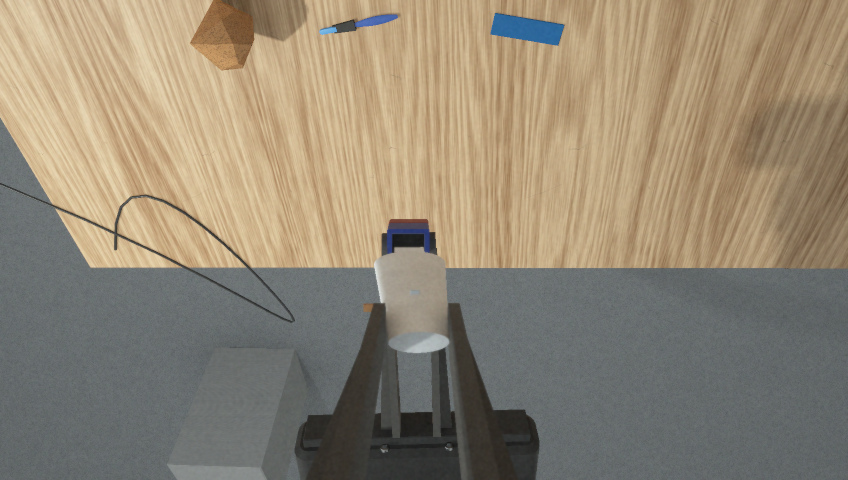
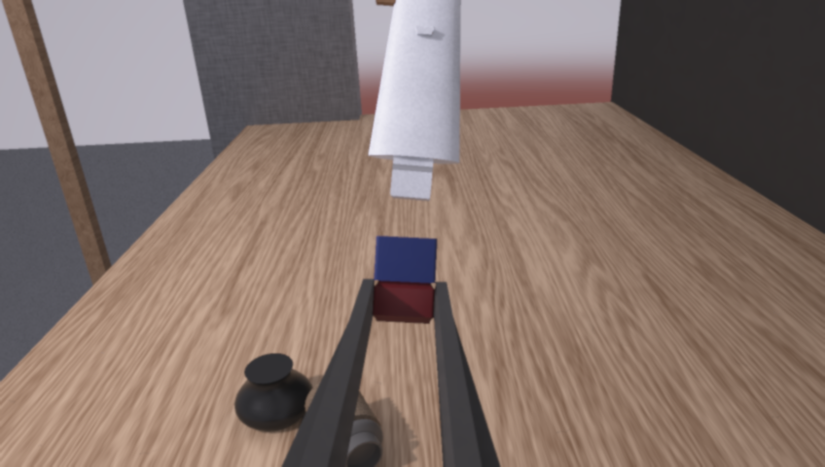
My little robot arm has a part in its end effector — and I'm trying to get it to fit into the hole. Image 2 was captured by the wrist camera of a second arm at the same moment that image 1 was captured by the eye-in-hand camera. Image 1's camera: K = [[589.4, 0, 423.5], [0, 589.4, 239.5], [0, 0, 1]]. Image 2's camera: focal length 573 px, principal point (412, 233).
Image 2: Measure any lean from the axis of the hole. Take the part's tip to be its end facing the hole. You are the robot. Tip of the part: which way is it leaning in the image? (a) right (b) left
b

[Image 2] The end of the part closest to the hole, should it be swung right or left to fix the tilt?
It should be swung right.

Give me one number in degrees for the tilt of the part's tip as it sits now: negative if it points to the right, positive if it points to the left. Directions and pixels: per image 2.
+2°

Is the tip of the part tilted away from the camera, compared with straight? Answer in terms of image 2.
Yes

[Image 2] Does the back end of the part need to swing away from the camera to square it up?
Yes

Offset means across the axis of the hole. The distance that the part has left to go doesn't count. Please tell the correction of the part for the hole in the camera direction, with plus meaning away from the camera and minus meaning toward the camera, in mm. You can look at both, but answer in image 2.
+2 mm
